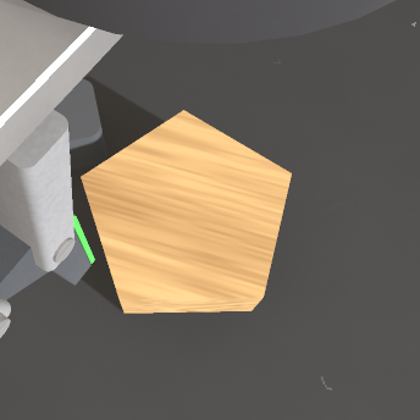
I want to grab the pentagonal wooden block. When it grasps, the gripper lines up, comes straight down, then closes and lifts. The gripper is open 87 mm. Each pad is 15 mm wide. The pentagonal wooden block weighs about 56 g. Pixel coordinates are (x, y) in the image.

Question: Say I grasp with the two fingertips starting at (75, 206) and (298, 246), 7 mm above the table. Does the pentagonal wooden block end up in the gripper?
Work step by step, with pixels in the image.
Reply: Way in: clear.
The fingers overlap it by 17 mm from their tips.
Width at the pads: 73 mm
Once gripped, the pads press on it head-on.
Weight: about 56 g
Center of mass: (186, 219), 5 mm horizontally from the middle of where it's gripped
The pads can hold that.
Answer: Yes.
